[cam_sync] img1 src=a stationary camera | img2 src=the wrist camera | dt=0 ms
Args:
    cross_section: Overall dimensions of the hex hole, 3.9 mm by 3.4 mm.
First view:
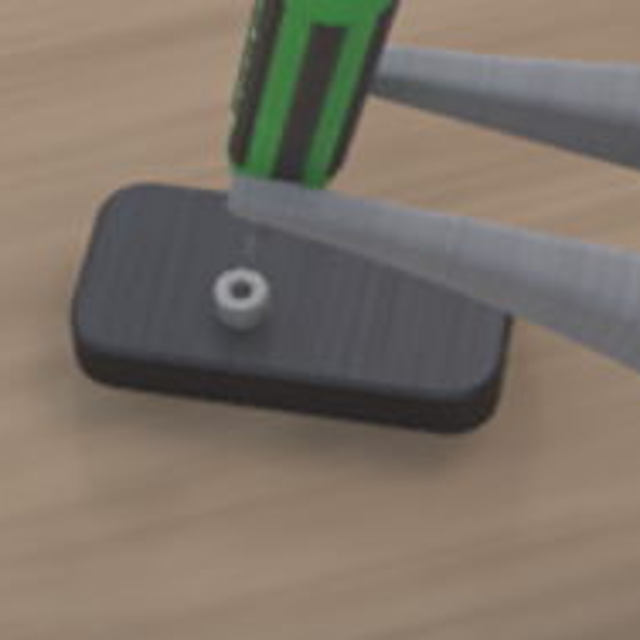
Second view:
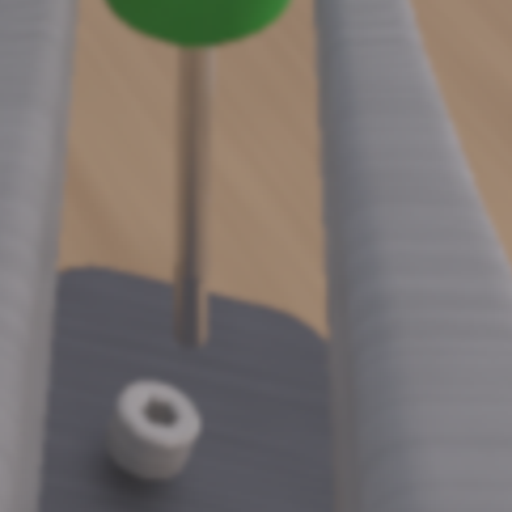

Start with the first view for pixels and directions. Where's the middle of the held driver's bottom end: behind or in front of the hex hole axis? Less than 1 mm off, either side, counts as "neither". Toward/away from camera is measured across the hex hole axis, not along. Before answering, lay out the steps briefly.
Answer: The first view: tip at (254, 251), hex hole at (241, 289)
The second view: tip at (190, 339), hex hole at (160, 410)
Let g be the gap along the axis, d the offset away from the first view's camera, and s the offset to the right in the first view
s ≈ 2.4 mm
In the first view it looks 5.6 mm out along the axis: 0.6 g + 0.8 d = 5.6
In the second view it looks 0.0 mm across the axis (right is positive): 0.87 d + 0.5 s = 0.0
Solving: g = 11.2 mm, d = -1.4 mm
Final answer: in front

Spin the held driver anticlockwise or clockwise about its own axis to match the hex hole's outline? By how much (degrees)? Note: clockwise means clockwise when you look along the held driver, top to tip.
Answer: Can't tell exactly from this view: somewhere between 8 deg clockwise and 32 deg anticlockwise. I'd look again from closer, or from another side.

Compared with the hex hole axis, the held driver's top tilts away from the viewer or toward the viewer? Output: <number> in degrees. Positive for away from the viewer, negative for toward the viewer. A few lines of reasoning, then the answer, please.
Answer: If it were straight, the held driver would be seen about 38° from end-on
It's seen about 19° from end-on
Its top leans 38 - 19 = 19° toward the viewer, so its tip points away from the viewer
Final answer: -19

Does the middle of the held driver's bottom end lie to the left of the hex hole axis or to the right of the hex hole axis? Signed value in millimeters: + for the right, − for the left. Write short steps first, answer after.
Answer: Tip at (254, 251), hex hole at (241, 289)
Gap along the axis ≈ 11.1 mm
Pushed straight in, it lands at (257, 295)
Its miss has a component of 15.7 px to the right
Scale that way ≈ 6.51 px/mm
Offset = 15.7 / 6.51 = 2.4 mm
Final answer: 2.4

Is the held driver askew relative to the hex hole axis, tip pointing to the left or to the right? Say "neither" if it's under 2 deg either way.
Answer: left

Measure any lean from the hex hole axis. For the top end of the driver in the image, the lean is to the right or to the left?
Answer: right

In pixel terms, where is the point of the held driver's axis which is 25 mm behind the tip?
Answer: (270, 196)

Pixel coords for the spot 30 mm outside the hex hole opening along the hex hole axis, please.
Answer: (234, 166)

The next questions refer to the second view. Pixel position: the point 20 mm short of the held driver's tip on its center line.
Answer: (193, 186)

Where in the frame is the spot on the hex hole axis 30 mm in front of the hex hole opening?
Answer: (263, 161)

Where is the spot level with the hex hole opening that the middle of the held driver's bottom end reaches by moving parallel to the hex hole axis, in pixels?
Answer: (153, 428)

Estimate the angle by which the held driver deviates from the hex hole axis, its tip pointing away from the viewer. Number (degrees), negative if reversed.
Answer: 15

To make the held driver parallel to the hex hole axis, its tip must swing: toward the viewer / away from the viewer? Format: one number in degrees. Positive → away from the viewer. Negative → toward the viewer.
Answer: -15
